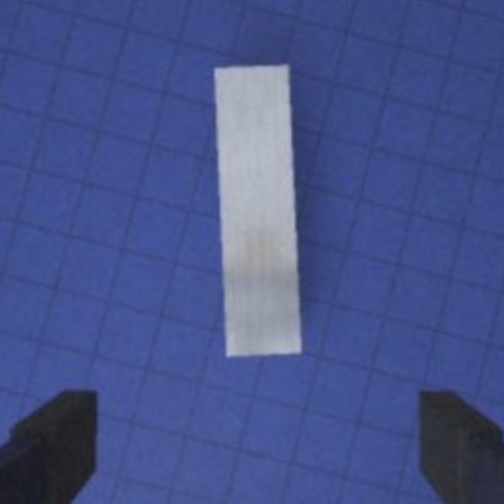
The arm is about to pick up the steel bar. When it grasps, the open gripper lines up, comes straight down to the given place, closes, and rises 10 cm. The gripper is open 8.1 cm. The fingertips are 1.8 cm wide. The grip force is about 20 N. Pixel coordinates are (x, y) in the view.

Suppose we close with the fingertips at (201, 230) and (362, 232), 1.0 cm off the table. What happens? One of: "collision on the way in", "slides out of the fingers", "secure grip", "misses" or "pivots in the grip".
secure grip
